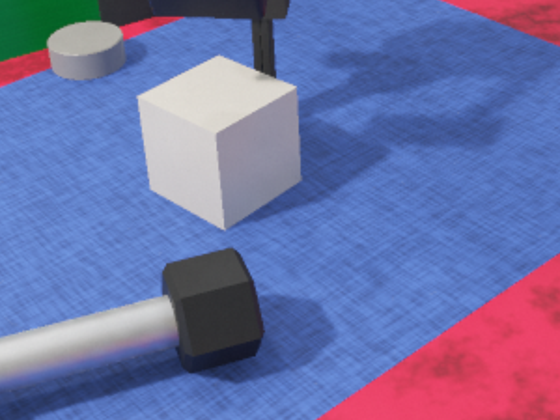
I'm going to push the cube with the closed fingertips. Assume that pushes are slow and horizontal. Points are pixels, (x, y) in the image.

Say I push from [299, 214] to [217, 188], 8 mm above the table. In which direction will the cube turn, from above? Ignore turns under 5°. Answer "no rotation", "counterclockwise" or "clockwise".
clockwise
